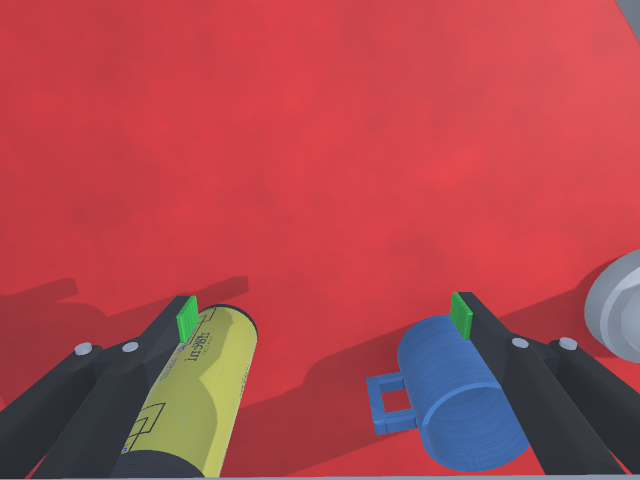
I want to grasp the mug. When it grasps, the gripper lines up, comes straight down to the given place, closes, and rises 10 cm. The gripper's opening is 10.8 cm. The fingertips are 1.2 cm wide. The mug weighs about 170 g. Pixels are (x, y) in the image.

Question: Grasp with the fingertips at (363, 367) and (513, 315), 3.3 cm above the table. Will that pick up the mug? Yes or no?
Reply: No
